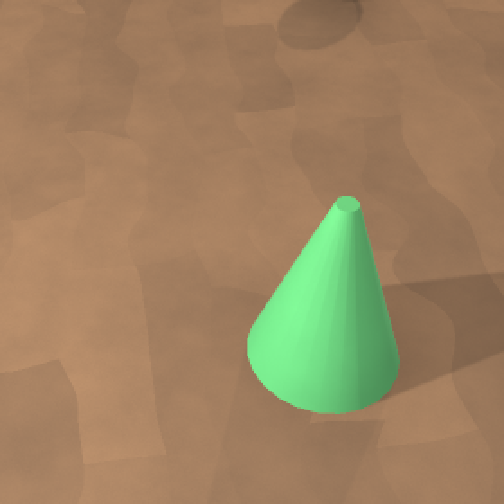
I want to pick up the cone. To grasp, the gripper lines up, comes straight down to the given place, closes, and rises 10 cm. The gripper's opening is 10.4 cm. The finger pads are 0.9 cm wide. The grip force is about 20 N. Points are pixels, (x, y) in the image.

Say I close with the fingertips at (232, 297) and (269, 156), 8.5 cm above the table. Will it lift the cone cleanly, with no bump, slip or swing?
No.
